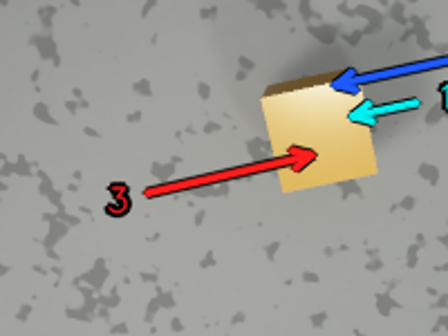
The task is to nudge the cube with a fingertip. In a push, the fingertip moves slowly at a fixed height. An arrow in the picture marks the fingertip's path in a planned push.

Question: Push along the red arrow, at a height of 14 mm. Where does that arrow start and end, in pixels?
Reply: From (147, 193) to (311, 155)

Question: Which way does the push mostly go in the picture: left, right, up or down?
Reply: right

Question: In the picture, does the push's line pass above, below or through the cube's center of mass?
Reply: Below it

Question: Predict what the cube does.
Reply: It slides, and turns counterclockwise by about 30° (seen from above).
